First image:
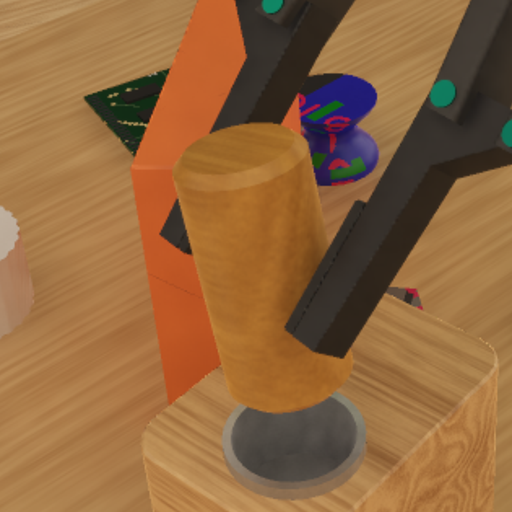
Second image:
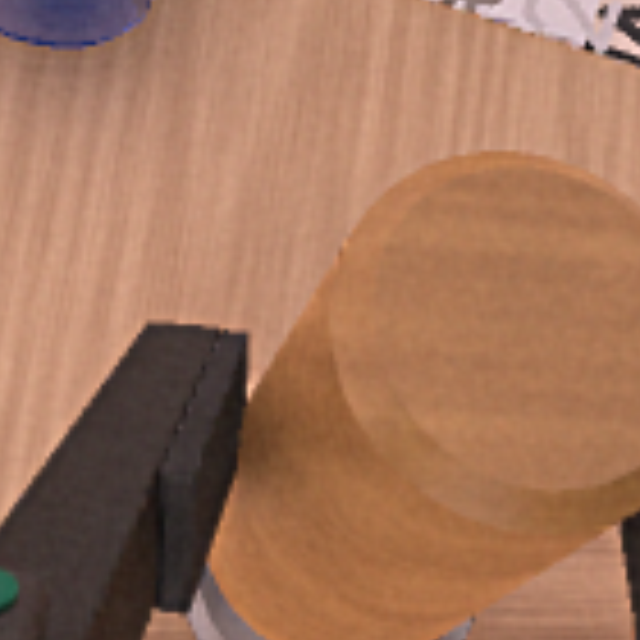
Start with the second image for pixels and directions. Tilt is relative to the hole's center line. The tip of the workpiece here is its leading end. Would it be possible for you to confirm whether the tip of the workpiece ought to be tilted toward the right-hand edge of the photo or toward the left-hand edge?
It ought to be tilted toward the right-hand edge.
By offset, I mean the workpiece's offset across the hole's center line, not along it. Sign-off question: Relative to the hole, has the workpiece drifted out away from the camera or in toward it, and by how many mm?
In toward the camera, 1.0 mm
